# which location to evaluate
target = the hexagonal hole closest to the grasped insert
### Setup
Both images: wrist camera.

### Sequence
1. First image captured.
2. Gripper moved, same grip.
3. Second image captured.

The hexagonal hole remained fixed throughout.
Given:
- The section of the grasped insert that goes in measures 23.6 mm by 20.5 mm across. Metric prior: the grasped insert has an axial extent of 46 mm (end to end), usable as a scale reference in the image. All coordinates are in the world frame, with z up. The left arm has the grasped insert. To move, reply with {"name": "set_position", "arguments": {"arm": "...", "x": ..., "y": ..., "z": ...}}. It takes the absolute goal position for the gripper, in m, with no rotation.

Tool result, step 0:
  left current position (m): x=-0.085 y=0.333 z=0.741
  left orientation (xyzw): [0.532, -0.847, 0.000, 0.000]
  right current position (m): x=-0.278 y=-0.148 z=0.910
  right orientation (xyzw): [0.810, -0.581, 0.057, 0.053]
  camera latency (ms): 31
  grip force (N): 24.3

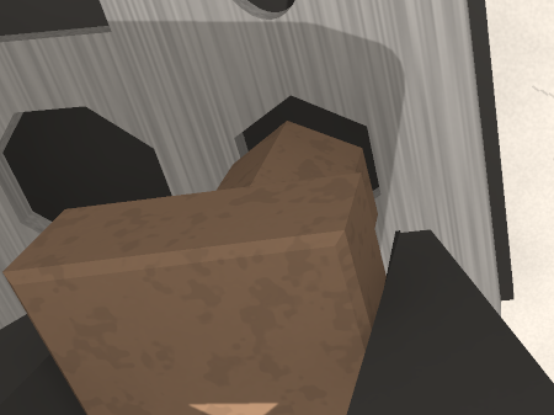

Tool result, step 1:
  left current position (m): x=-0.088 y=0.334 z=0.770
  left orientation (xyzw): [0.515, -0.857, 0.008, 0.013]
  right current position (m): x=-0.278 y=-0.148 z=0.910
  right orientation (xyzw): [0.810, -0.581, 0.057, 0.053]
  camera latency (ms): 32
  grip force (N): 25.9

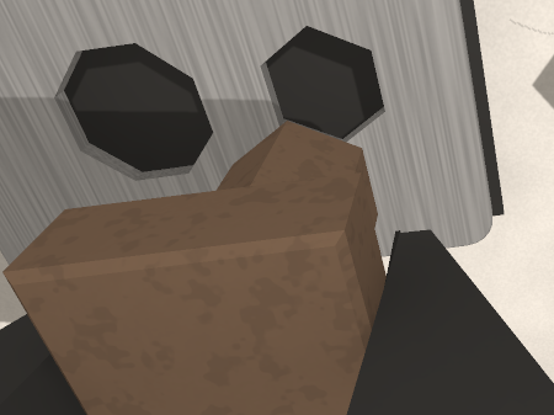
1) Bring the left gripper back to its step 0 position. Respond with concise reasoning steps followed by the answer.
Now at x=-0.088 y=0.334 z=0.770
Move by x=0.003 y=-0.001 z=-0.029
x: -0.088 + 0.003 = -0.085
y: 0.334 - 0.001 = 0.333
z: 0.770 - 0.029 = 0.741
=> {"name": "set_position", "arguments": {"arm": "left", "x": -0.085, "y": 0.333, "z": 0.741}}

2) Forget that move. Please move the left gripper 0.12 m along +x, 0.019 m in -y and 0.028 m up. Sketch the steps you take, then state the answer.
Now at x=-0.088 y=0.334 z=0.770
Move by x=0.120 y=-0.019 z=0.028
x: -0.088 + 0.120 = 0.032
y: 0.334 - 0.019 = 0.315
z: 0.770 + 0.028 = 0.798
=> {"name": "set_position", "arguments": {"arm": "left", "x": 0.032, "y": 0.315, "z": 0.798}}
